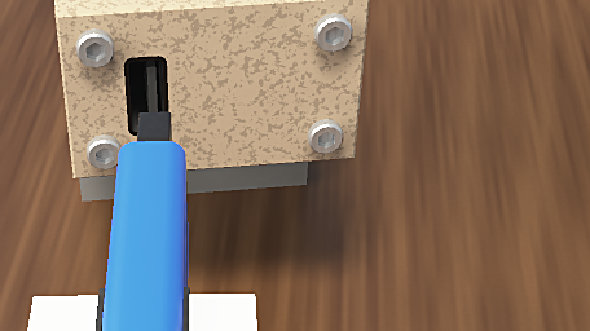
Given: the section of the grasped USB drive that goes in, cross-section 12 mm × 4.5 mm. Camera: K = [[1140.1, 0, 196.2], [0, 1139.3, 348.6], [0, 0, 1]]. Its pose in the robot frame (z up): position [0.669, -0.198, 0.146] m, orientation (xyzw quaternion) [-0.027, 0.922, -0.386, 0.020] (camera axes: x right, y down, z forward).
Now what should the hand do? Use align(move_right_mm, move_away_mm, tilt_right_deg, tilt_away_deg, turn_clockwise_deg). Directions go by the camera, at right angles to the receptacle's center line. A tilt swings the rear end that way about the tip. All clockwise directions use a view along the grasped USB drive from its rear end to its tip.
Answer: align(-0.4, 3.8, 6, 3, 0)
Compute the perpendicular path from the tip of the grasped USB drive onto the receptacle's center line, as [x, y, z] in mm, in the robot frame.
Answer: [0.2, 0.0, -3.9]
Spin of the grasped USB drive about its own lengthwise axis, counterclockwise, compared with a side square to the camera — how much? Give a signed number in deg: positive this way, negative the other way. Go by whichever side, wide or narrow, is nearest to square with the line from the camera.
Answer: +5.1
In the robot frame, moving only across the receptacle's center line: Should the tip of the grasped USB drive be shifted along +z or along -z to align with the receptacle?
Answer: -z
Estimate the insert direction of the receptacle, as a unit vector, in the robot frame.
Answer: [0.17, -0.99, 0.00]
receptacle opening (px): x=147, y=96
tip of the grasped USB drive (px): x=157, y=148
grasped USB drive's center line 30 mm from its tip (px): x=150, y=280
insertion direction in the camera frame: [-0.10, -0.70, 0.71]
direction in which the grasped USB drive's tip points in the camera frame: [0.00, -0.67, 0.74]
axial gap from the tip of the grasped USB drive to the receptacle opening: 20 mm
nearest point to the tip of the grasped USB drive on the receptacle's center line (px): x=156, y=170
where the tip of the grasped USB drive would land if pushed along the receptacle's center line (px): x=147, y=75
